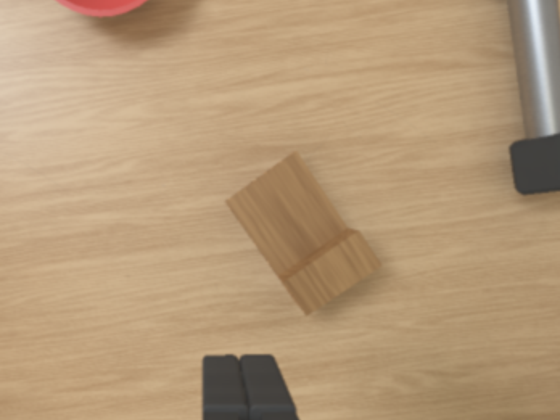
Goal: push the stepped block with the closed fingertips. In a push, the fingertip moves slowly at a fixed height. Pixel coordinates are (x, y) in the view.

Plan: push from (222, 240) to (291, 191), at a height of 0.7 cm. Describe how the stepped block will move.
It slides, and turns clockwise by about 50° (seen from above).
